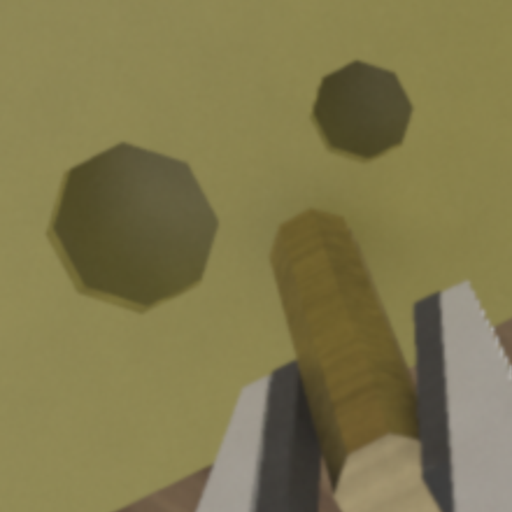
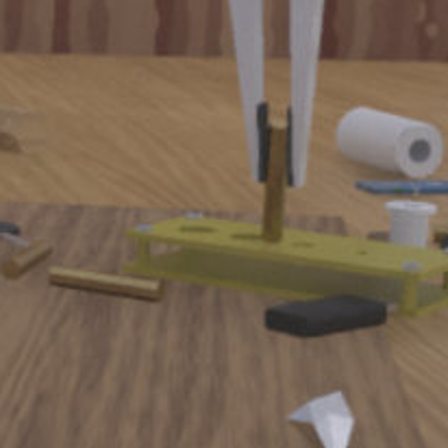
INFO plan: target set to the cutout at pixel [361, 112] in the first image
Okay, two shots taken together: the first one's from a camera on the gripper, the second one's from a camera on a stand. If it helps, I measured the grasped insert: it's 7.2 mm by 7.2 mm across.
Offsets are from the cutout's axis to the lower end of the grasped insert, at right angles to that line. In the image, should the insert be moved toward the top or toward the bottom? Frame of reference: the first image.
Top
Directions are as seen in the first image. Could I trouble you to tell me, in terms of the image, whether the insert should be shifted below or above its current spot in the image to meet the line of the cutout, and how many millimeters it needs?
Above, 11.7 mm
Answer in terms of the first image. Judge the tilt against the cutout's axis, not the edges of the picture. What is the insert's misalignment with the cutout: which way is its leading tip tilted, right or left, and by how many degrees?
Left, 12 degrees
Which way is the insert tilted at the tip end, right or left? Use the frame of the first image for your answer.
Left
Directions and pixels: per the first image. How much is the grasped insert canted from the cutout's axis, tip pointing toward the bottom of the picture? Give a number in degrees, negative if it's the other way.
-8
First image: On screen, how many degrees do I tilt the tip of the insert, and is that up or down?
8°, down
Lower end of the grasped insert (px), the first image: (314, 251)
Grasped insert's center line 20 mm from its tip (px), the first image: (344, 341)
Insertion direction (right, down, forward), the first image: [0.05, -0.18, 0.98]
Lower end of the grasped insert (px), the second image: (271, 239)
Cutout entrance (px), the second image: (303, 244)
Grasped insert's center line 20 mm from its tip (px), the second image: (275, 188)
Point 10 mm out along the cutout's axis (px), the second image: (305, 217)
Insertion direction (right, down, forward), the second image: [-0.03, 0.96, 0.28]
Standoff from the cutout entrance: 0.0020 m
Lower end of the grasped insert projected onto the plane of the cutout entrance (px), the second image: (271, 244)
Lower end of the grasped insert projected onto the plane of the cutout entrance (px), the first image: (316, 246)
